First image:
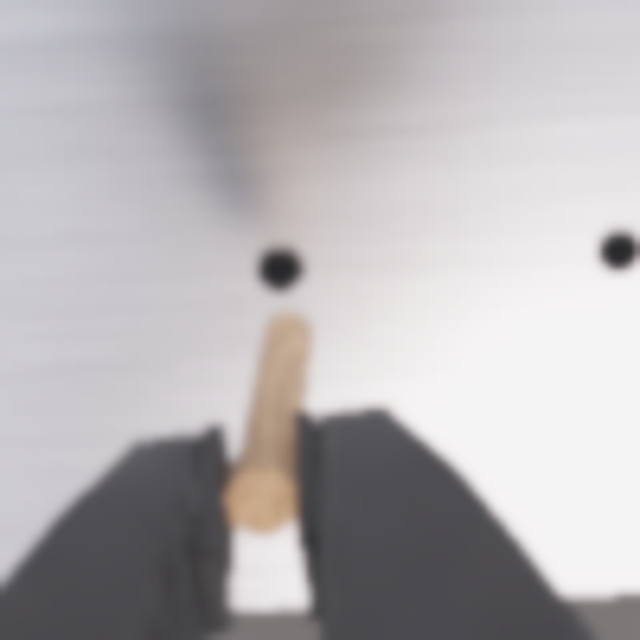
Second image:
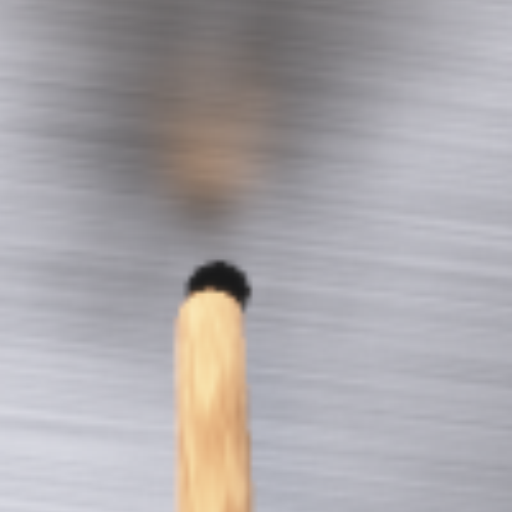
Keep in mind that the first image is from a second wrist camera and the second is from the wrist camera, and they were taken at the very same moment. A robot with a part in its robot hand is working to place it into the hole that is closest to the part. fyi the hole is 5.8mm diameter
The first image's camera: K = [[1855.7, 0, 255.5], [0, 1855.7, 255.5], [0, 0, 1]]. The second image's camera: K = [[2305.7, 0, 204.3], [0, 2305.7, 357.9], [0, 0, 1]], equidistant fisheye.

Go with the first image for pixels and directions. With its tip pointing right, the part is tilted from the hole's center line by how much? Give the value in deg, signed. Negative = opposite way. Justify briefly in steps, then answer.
Tip at (288,334)
50 mm back along its center line: (265,488)
If it were straight, that would be at (280,528)
The difference has a component of 17.7 px left
At about 12.67 px/mm, that's 17.7 / 12.67 = 1.4 mm
Its back end leans asin(1.4 / 50) = 2° that way, so its tip points right
Answer: 2

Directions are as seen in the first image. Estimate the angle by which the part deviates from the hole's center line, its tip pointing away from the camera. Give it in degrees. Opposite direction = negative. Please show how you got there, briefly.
If it were straight, the part would be seen about 18° from end-on
It's seen about 14° from end-on
Its back end leans 18 - 14 = 4° closer to the camera, so its tip points farther from the camera
Answer: 4

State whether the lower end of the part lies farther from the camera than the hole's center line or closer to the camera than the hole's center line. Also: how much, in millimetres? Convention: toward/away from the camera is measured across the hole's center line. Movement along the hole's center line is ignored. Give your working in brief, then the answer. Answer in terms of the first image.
The first image: tip at (288,334), hole at (280,269)
The second image: tip at (210,320), hole at (217,292)
Let g be the gap along the axis, d the offset away from the first image's camera, and s the offset to the right in the first image
s ≈ 1.2 mm
In the first image it looks 6.8 mm out along the axis: 0.27 g + 0.96 d - 0.01 s = 6.8
In the second image it looks 2.4 mm out along the axis: 0.32 g - 0.92 d - 0.22 s = 2.4
Solving: g = 15.9 mm, d = 2.6 mm
Answer: farther, 2.6 mm
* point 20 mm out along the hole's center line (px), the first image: (277,323)
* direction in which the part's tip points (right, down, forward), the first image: [0.05, -0.20, 0.98]
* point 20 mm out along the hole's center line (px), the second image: (217,371)
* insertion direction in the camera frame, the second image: [0.01, -0.35, 0.94]
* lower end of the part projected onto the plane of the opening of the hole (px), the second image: (211,262)
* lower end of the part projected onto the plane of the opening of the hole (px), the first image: (290,292)
